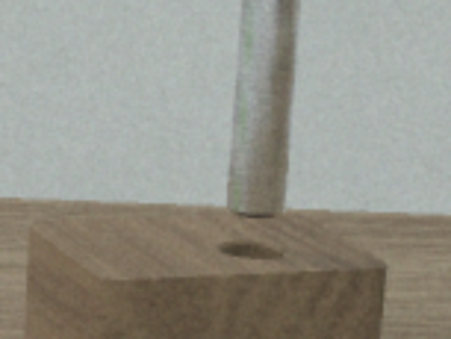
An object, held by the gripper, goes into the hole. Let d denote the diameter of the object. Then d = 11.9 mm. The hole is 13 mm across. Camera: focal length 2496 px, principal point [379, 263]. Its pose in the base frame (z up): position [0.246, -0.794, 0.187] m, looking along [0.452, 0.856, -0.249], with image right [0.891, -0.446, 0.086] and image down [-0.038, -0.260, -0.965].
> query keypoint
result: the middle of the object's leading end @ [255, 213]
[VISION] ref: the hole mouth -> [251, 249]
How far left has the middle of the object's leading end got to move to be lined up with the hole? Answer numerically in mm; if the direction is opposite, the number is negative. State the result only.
0

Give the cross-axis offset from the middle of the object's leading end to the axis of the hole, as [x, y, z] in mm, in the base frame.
[-0.1, -0.1, 0.0]

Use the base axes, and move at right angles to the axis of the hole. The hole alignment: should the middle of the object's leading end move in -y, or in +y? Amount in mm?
0 mm

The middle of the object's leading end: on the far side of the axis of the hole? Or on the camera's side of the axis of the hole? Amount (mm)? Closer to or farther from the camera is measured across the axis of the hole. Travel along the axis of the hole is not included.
Can't tell exactly from this view: somewhere between 4 mm to the camera's side and 6 mm to the far side. A closer look or another angle would help.

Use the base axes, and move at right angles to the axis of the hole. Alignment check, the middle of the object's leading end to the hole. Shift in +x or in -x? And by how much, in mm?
0 mm

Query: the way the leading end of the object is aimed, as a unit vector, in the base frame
[-0.01, 0.00, -1.00]

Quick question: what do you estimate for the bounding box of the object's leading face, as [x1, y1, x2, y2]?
[231, 207, 278, 218]

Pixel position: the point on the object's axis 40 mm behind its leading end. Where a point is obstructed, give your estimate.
[270, 15]

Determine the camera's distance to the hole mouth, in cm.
50.4 cm

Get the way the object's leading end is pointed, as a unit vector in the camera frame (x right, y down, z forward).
[-0.09, 0.97, 0.24]

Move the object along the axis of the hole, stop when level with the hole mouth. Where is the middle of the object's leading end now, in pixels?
[252, 249]

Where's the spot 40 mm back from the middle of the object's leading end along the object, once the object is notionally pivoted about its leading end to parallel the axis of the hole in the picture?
[269, 15]
